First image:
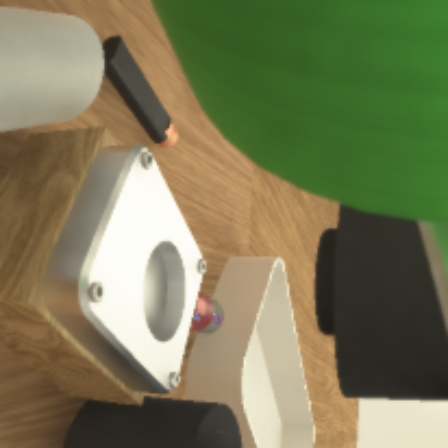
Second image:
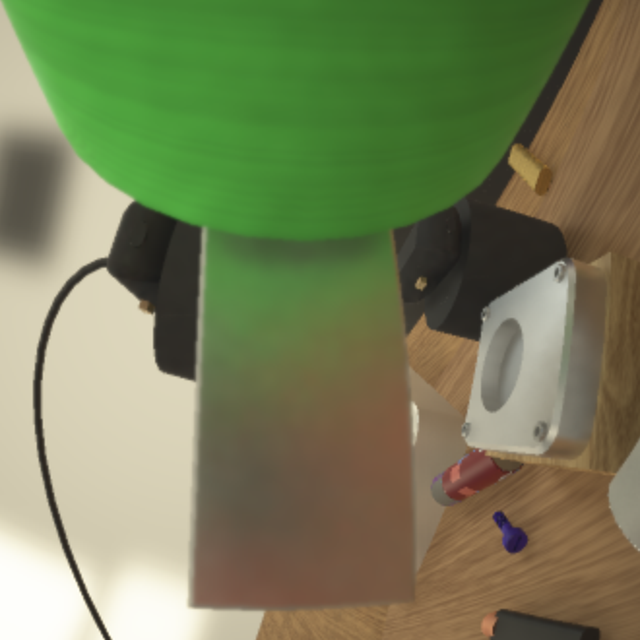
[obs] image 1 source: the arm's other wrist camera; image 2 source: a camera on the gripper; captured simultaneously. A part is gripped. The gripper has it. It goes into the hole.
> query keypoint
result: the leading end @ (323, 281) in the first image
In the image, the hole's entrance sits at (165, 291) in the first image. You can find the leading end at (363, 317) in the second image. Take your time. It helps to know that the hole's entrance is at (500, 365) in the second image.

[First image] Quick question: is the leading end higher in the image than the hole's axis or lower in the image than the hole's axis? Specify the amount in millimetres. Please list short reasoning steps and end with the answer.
Leading end at (323, 281), hole at (165, 291)
Gap along the axis ≈ 48.9 mm
Pushed straight in, it lands at (150, 277)
Its miss has a component of 13.8 px toward the top of the picture
Scale that way ≈ 3.51 px/mm
Offset = 13.8 / 3.51 = 3.9 mm
Final answer: Higher, 3.9 mm

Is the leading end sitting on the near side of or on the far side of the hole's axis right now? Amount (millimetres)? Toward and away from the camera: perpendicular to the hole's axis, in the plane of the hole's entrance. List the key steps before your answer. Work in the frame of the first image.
The first image: leading end at (323, 281), hole at (165, 291)
The second image: leading end at (363, 317), hole at (500, 365)
Let g be the gap along the axis, d the offset away from the first image's camera, and s the offset downward in the first image
s ≈ -3.9 mm
In the first image it looks 39.7 mm out along the axis: 0.9 g + 0.43 d + 0.01 s = 39.7
In the second image it looks -4.1 mm across the axis (down is positive): 0.68 d - 0.73 s = -4.1
Solving: g = 49.0 mm, d = -10.2 mm
Final answer: Near side, 10.2 mm

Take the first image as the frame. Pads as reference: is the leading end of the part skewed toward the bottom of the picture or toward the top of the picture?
Up
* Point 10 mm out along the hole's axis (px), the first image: (196, 292)
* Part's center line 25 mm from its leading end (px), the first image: (422, 284)
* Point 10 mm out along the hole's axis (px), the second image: (473, 358)
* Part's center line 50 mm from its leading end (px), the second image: (192, 276)
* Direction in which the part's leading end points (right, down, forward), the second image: [0.96, 0.23, -0.18]
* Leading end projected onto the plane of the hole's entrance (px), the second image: (516, 354)

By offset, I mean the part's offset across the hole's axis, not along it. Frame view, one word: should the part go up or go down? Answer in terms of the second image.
down

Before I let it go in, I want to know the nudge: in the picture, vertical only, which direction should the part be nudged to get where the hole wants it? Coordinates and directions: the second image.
Down
